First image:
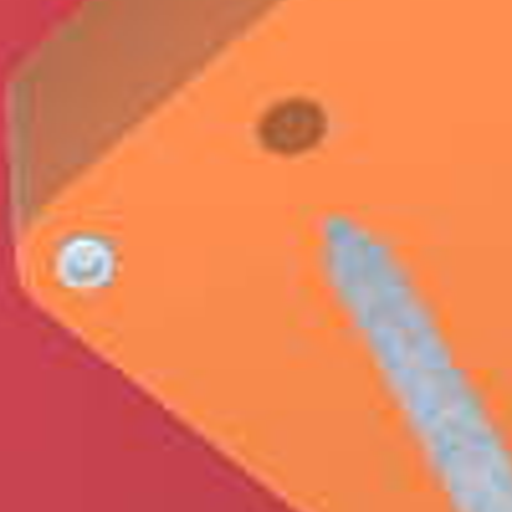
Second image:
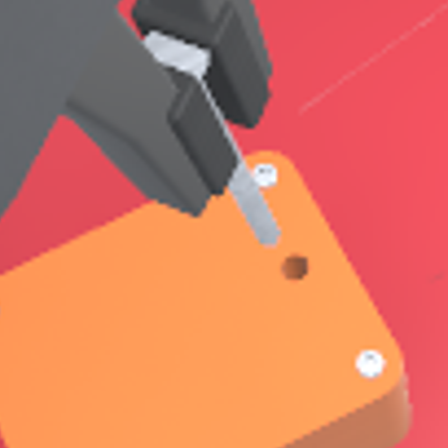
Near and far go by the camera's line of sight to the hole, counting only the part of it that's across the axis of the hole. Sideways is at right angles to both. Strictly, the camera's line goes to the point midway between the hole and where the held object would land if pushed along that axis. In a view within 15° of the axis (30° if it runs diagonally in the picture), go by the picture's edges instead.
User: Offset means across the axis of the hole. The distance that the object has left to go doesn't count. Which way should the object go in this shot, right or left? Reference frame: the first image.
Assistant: It should go left.
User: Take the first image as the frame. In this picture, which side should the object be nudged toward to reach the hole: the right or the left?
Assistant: It should be nudged toward the left.
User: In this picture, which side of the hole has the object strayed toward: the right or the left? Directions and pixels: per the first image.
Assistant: It has strayed toward the right.
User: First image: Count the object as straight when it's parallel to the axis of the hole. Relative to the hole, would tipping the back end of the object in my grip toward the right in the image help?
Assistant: No
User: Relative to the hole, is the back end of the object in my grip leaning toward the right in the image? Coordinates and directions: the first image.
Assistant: Yes
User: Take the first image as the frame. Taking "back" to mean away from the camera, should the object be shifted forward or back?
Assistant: forward
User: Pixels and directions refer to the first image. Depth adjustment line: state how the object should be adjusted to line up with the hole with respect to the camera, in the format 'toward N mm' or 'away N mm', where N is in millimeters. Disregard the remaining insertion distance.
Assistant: toward 2.0 mm
